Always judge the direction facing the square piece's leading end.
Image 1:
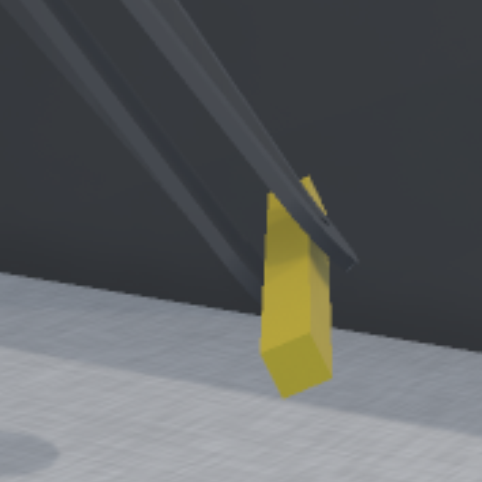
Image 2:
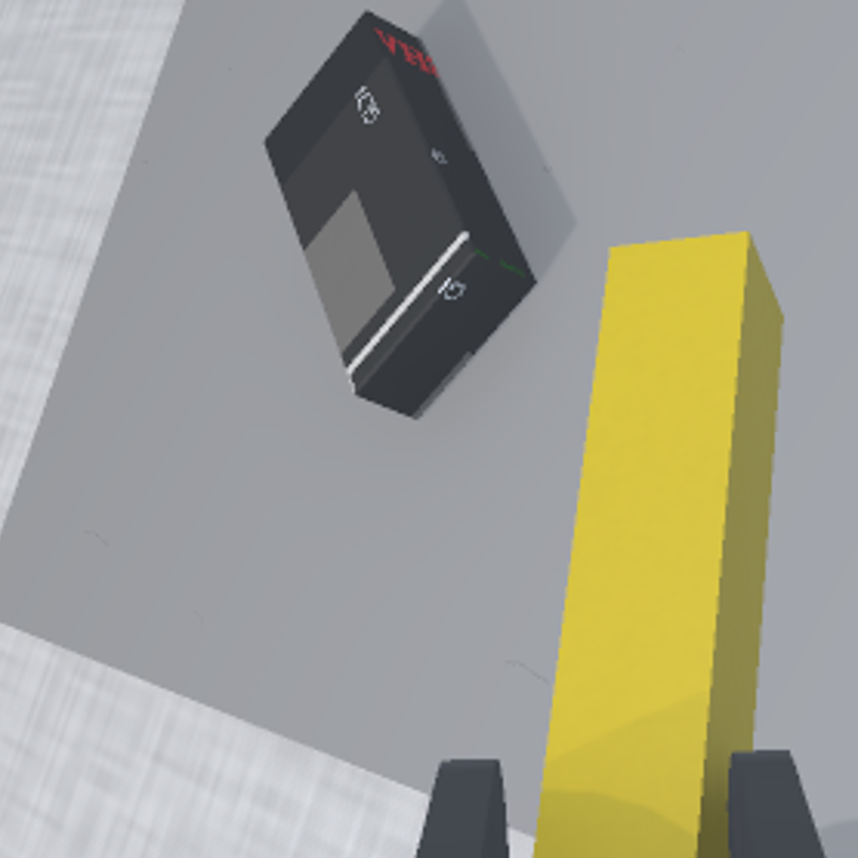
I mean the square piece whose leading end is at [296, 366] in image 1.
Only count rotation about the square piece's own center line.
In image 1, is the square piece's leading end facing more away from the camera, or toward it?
toward
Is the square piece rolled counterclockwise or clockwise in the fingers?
clockwise
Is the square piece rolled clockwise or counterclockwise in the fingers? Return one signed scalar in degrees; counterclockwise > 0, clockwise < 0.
-16.5
